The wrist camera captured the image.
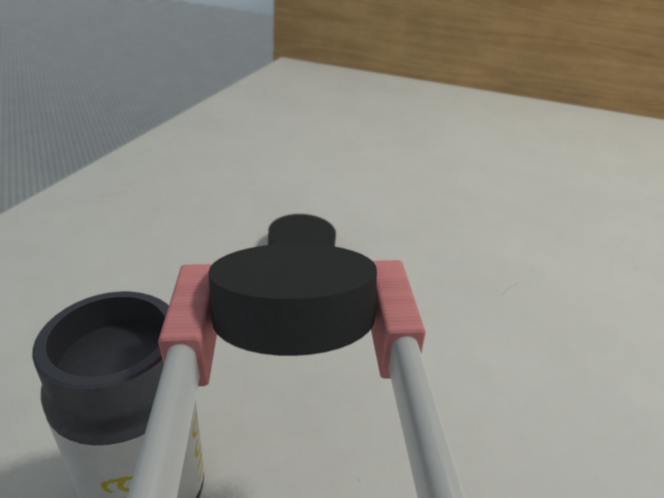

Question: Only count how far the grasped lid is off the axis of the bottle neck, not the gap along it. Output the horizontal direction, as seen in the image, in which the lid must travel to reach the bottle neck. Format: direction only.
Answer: left
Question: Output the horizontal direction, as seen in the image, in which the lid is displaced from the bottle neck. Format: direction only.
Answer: right
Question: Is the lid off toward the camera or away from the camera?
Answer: toward the camera
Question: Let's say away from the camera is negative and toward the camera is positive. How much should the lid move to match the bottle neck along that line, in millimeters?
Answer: -13.1 mm
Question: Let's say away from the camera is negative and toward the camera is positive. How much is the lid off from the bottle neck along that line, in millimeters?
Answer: +13.1 mm
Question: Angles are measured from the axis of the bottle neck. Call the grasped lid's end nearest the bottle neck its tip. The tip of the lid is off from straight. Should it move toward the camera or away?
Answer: away
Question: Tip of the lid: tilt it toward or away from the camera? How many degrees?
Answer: Away, 18°
